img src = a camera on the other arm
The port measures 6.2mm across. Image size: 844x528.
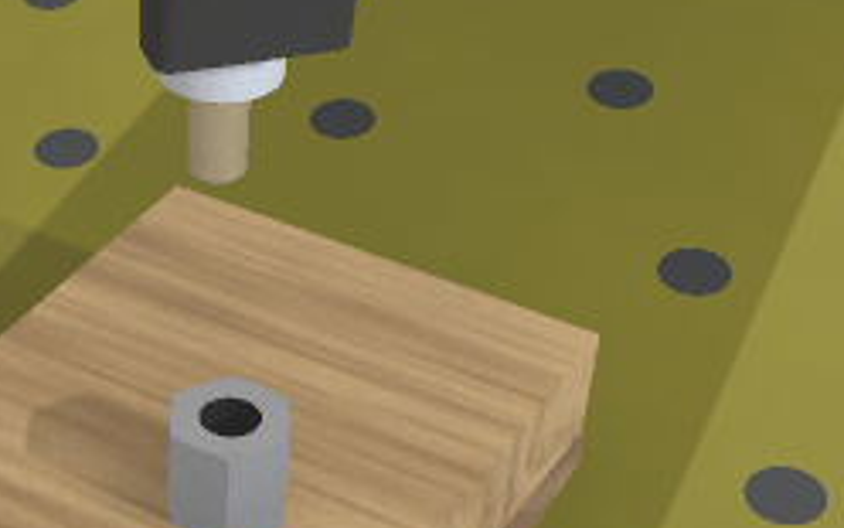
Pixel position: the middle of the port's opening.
[230, 417]
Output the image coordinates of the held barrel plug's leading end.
[217, 174]
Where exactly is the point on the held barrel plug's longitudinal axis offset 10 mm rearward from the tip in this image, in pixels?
[220, 80]
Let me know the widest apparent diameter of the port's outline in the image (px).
63
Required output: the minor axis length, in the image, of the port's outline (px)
40
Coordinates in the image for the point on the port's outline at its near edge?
[229, 437]
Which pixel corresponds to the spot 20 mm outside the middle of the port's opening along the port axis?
[238, 245]
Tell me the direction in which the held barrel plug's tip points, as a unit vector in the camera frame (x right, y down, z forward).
[0.02, 0.76, 0.65]
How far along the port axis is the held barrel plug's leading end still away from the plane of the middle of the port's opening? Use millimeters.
20 mm
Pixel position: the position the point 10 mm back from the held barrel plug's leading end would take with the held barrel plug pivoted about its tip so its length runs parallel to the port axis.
[220, 80]
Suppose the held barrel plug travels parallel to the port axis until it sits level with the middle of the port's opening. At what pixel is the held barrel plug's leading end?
[210, 346]
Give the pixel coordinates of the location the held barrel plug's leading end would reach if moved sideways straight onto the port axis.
[238, 242]
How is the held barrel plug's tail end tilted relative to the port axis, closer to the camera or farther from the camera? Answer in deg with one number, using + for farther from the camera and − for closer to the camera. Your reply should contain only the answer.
0
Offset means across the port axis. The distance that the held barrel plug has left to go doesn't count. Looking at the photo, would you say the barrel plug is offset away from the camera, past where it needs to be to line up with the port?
Yes
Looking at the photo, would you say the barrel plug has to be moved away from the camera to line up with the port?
No
